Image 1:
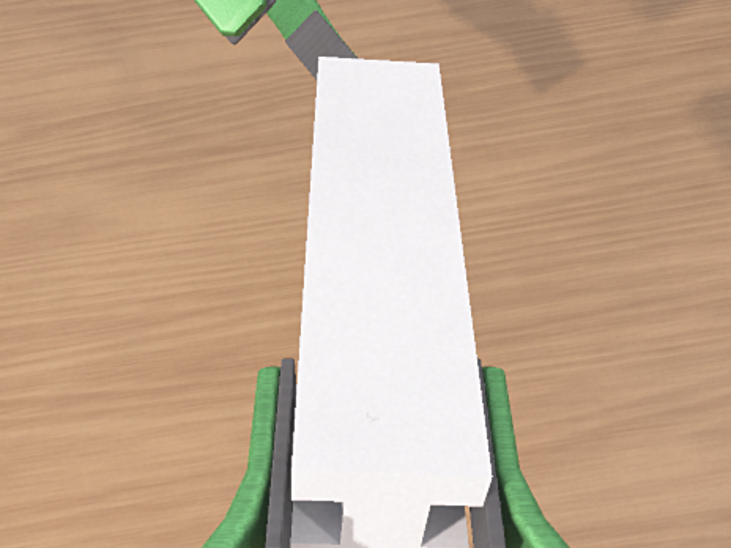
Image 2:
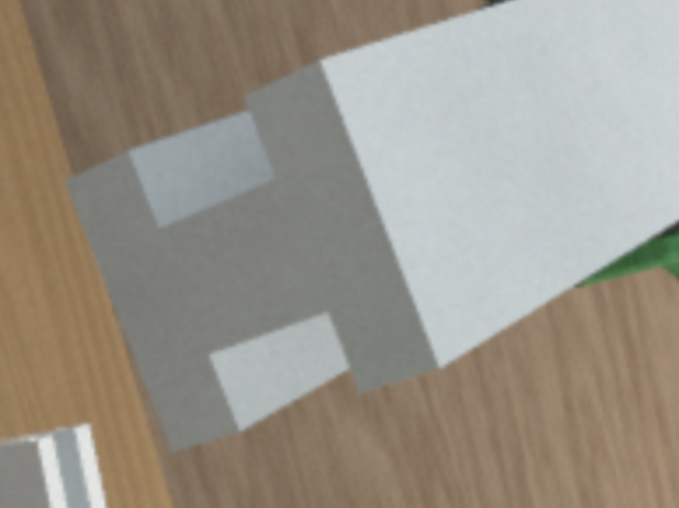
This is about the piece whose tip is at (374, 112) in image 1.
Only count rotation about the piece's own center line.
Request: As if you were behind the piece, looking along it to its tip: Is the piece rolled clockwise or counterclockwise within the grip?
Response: Clockwise

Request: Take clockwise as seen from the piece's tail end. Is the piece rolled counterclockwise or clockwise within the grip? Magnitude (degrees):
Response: 3.8 deg clockwise

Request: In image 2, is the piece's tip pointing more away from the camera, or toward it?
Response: Toward

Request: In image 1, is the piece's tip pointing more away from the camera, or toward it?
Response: Away

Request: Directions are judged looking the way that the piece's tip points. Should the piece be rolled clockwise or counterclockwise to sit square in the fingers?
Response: Counterclockwise
